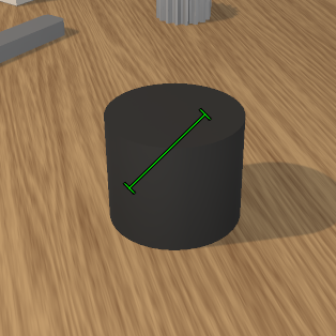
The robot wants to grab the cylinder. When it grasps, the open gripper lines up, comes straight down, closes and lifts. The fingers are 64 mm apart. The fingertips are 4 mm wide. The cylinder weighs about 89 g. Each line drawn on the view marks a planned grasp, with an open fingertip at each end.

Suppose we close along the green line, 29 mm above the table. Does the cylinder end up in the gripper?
Yes
